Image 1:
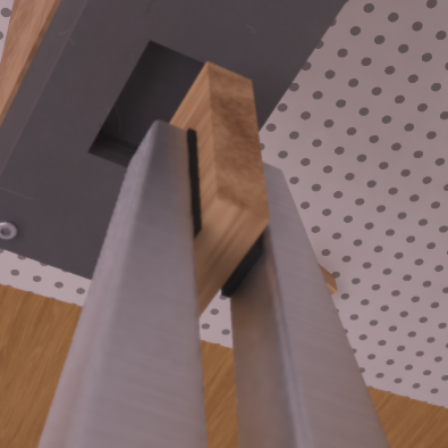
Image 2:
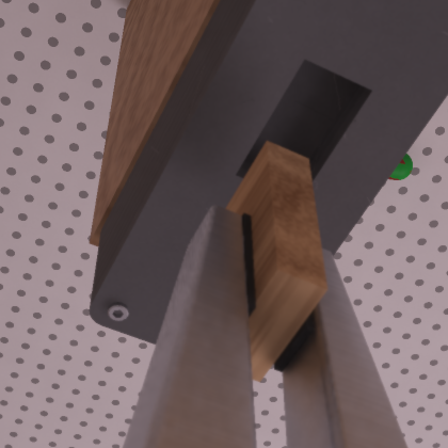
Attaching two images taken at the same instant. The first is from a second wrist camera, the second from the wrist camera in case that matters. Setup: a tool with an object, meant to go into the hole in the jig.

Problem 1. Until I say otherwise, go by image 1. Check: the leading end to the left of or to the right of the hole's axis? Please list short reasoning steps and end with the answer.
Leading end at x=199, y=118, hole at x=152, y=112
Gap along the axis ≈ 10.5 mm
Pushed straight in, it lands at x=197, y=83
Its miss has a component of 46.1 px right
Scale that way ≈ 5.77 px/mm
Offset = 46.1 / 5.77 = 8.0 mm
Final answer: Right
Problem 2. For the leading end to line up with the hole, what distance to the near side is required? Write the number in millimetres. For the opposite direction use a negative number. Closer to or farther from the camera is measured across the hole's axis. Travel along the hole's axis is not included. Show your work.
Image 1: leading end at x=199, y=118, hole at x=152, y=112
Image 2: leading end at x=259, y=195, hole at x=301, y=134
Let g be the gap along the axis, d the offset away from image 1's camera, and s the offset to the right in image 1
s ≈ 8.0 mm
In image 1 it looks 1.0 mm out along the axis: 0.56 g + 0.83 d - 0.03 s = 1.0
In image 2 it looks 9.3 mm out along the axis: 0.51 g - 0.85 d - 0.12 s = 9.3
Solving: g = 10.6 mm, d = -5.7 mm
Final answer: -5.7
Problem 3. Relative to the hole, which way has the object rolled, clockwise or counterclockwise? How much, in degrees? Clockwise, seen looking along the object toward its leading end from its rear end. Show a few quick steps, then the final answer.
Across its leading end, its midline runs from x=177, y=109 to x=221, y=127
Matched to the hole, that would run from x=177, y=109 to x=221, y=127
So it's rolled about 0°
Final answer: 0°
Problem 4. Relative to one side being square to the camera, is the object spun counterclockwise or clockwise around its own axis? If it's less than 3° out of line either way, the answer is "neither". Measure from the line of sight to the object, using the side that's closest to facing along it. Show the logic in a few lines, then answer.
Across its leading end, its midline runs from x=177, y=109 to x=221, y=127
Square to the camera, that would run from x=175, y=120 to x=224, y=117
So it's rolled about 31° clockwise
Final answer: Clockwise
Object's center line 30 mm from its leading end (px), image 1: x=206, y=239
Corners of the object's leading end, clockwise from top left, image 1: x=207, y=61, x=251, y=80, x=192, y=171, x=150, y=155
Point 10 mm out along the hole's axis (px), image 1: x=152, y=146
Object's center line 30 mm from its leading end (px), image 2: x=267, y=307
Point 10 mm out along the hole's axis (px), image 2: x=306, y=164
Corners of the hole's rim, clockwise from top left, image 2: x=304, y=59, x=372, y=90, x=299, y=201, x=235, y=175
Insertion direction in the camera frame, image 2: [-0.01, -0.63, 0.78]
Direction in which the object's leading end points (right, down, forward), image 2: [-0.01, -0.63, 0.78]
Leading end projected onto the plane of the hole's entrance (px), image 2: x=257, y=162
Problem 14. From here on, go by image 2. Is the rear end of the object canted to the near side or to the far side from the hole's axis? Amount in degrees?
0°
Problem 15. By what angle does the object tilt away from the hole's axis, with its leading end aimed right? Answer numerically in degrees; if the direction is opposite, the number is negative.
0
